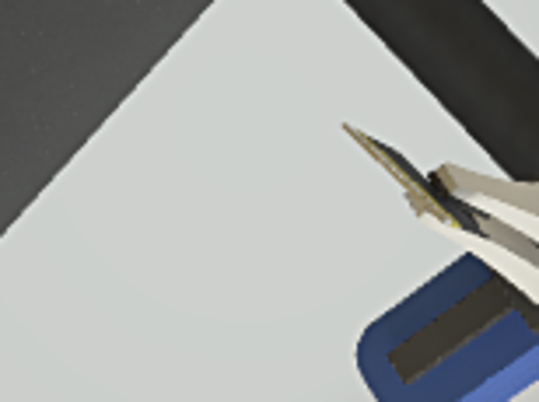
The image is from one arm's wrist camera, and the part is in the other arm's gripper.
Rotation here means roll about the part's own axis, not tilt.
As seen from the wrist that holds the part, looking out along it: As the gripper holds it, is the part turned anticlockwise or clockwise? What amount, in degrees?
Clockwise, 11.4°
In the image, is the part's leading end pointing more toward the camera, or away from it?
Toward
